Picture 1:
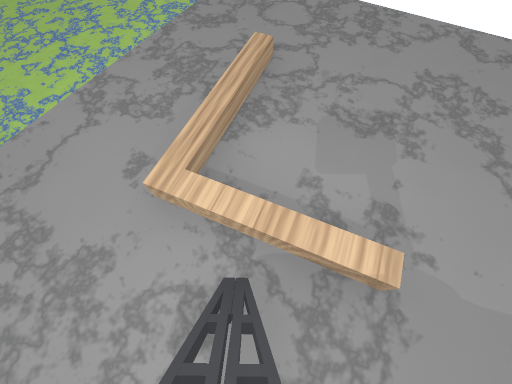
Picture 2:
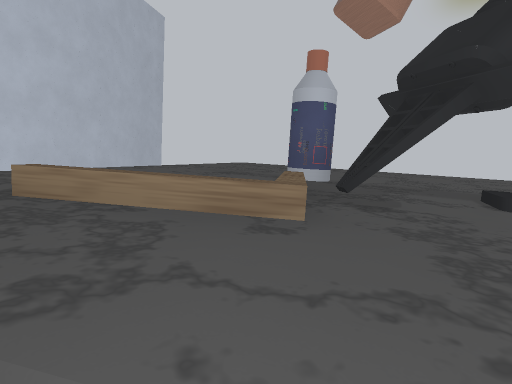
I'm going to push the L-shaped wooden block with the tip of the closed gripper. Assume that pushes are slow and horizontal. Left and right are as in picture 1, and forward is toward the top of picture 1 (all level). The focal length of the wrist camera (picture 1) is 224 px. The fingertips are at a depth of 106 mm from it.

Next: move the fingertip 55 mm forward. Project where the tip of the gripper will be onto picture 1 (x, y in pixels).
[239, 180]

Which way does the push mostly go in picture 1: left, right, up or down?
up

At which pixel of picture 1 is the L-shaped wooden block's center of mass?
[242, 148]

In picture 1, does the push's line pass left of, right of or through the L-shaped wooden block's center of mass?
Through it

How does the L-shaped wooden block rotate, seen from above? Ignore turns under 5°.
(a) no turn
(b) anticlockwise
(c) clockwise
a
